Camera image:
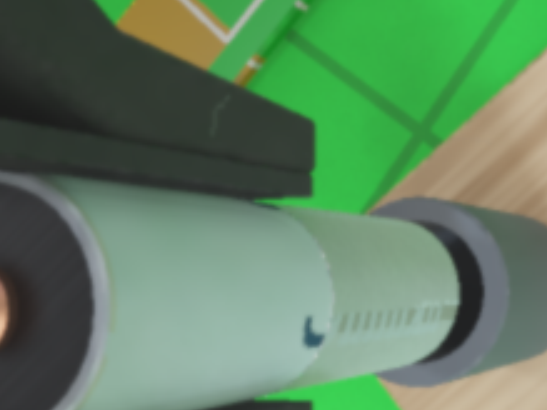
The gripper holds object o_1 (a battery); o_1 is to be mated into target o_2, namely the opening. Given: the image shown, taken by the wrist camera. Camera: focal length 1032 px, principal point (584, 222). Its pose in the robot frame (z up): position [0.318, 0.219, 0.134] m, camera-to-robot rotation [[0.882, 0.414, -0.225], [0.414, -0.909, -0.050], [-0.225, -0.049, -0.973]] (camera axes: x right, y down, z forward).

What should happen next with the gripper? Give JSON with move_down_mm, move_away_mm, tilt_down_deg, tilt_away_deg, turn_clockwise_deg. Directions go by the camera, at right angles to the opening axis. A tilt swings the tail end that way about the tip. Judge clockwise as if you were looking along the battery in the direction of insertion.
{"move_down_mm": 0.0, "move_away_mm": 0.0, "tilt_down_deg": 0, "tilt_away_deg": 0, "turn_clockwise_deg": 0}

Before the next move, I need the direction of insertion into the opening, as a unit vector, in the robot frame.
[0.00, 0.00, -1.00]

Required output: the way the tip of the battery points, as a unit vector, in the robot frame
[0.00, 0.00, -1.00]

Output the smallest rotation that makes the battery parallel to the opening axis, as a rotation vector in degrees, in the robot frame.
[0, 0, 0]

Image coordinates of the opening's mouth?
(416, 291)

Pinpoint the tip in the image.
(390, 292)

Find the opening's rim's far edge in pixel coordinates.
(350, 294)

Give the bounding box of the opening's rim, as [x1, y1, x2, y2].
[350, 220, 484, 363]

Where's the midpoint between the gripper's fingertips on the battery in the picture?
(236, 299)

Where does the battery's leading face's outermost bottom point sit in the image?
(392, 366)

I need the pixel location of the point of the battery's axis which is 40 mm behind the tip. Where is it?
(114, 304)

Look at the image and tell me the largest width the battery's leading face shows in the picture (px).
148 px

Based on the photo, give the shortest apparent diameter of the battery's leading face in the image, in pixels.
136 px

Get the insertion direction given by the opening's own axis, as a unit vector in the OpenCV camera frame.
[0.22, 0.05, 0.97]

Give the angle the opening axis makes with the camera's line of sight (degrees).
22 degrees

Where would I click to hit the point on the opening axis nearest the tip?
(390, 292)

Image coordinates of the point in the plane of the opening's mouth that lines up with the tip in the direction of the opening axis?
(416, 291)
